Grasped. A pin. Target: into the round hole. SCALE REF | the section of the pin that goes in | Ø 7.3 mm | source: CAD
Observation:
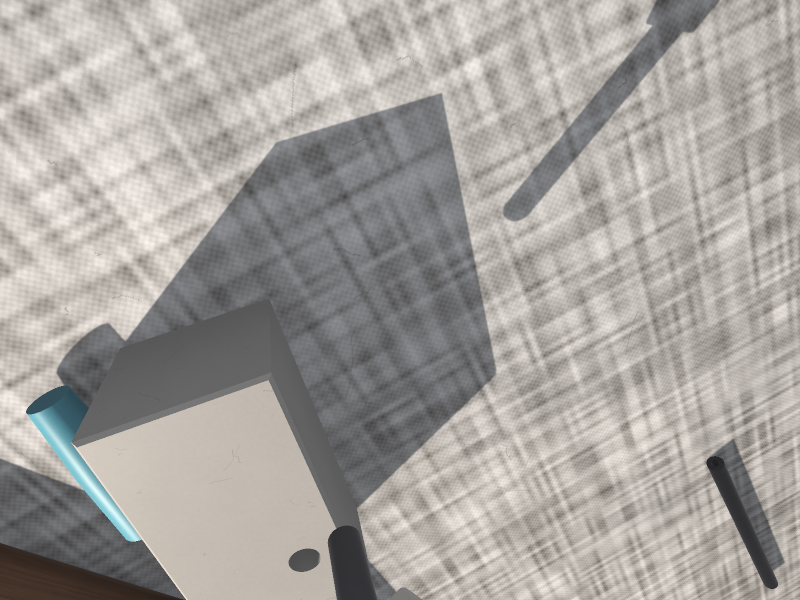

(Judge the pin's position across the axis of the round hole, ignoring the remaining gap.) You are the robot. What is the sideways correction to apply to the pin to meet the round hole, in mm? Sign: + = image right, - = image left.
-9 mm

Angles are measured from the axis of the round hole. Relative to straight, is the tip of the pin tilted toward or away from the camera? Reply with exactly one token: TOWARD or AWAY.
AWAY

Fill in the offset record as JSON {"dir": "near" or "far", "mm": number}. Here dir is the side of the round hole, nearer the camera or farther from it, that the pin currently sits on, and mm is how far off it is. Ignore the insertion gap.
{"dir": "near", "mm": 12}

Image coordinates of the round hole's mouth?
(304, 560)

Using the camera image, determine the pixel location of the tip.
(344, 538)

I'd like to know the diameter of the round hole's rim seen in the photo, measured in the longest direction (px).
33 px

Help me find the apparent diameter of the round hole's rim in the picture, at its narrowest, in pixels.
22 px

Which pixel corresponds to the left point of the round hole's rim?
(288, 564)

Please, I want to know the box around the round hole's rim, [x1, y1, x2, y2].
[288, 548, 320, 571]

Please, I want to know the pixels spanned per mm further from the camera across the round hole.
2.9

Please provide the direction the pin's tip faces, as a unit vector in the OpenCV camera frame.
[-0.24, -0.20, 0.95]

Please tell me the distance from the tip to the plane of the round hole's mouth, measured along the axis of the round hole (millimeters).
7 mm

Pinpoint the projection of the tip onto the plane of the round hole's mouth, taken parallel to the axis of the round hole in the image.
(339, 514)
